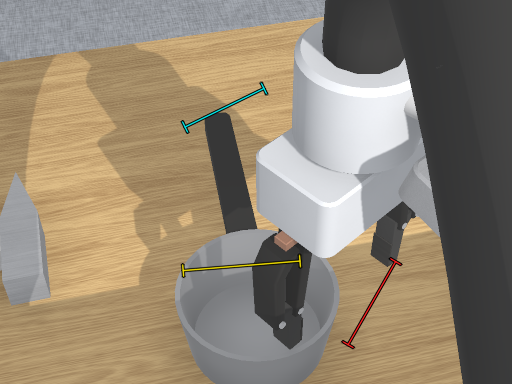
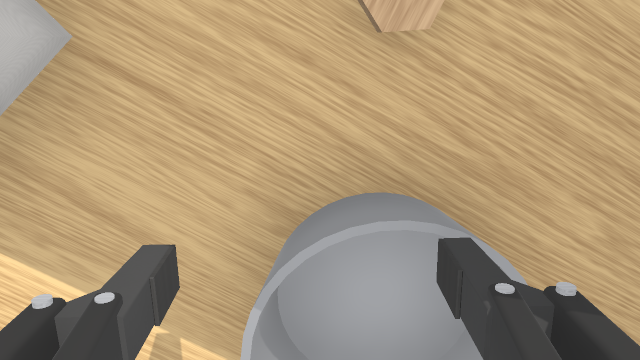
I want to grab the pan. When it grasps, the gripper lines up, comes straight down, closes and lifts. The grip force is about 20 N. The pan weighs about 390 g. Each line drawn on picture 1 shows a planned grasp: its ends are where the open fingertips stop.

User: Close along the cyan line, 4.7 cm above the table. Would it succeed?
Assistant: No
